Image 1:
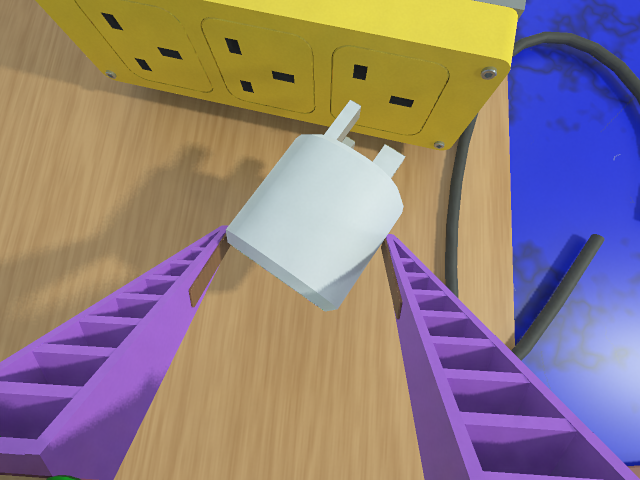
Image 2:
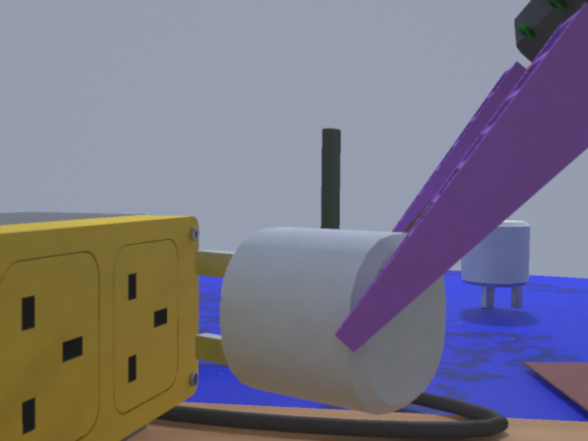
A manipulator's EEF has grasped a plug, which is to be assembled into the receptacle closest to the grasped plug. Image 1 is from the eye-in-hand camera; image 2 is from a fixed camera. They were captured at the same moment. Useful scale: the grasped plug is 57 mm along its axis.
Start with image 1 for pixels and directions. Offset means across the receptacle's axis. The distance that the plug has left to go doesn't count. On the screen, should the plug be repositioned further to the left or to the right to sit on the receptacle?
It should be repositioned further to the left.

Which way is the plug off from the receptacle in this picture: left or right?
right

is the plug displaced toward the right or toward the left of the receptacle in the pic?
toward the right

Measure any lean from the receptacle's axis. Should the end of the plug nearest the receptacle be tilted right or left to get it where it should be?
left

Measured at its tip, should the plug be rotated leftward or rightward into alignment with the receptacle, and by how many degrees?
Leftward, 21°

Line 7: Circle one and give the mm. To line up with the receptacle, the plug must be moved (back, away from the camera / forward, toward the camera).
Back, away from the camera, 7 mm

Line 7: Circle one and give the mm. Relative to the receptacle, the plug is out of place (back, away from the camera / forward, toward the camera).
Forward, toward the camera, 7 mm
